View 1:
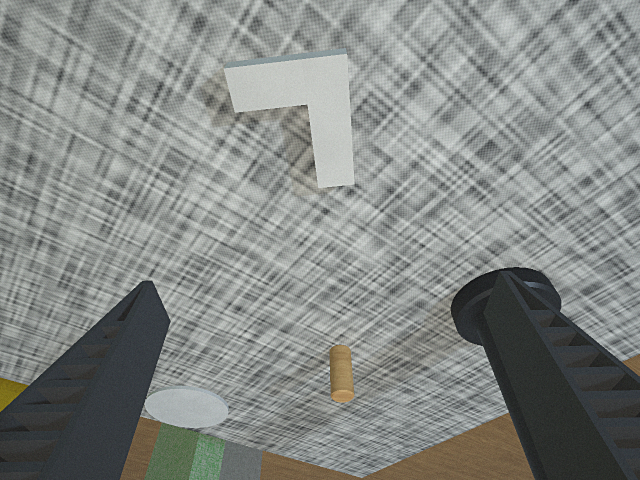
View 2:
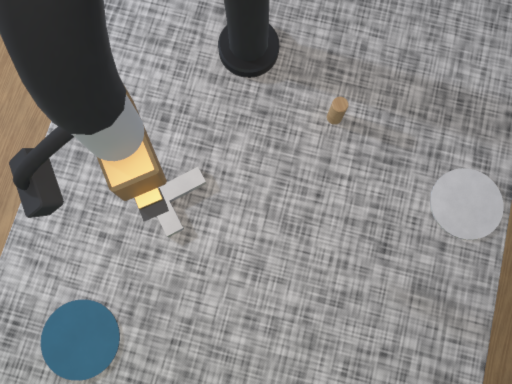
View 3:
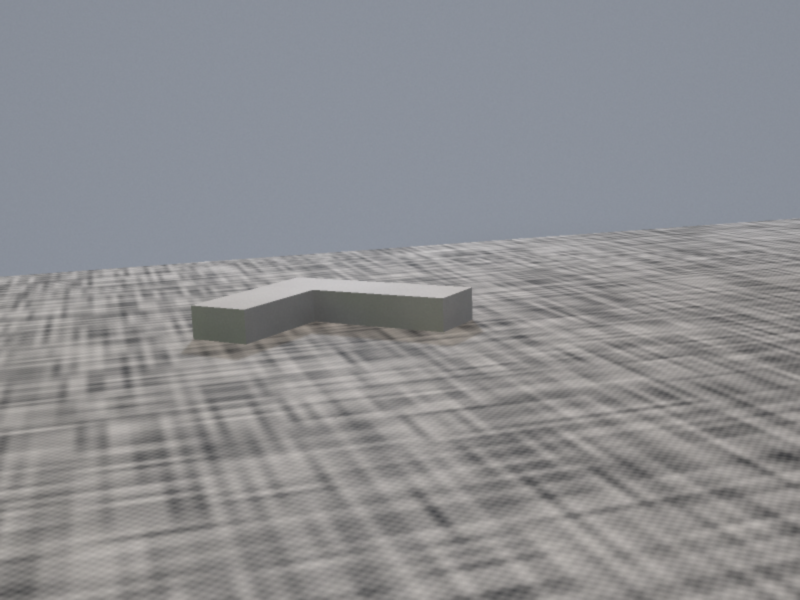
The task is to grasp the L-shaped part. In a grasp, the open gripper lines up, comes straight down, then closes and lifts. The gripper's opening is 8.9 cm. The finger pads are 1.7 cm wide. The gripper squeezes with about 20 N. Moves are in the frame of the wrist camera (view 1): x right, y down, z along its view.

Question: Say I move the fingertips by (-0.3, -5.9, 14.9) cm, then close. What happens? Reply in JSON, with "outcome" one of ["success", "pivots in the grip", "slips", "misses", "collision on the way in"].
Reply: {"outcome": "success"}

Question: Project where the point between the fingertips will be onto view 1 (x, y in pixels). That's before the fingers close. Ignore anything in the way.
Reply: (317, 174)

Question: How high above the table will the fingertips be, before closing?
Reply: 0.8 cm
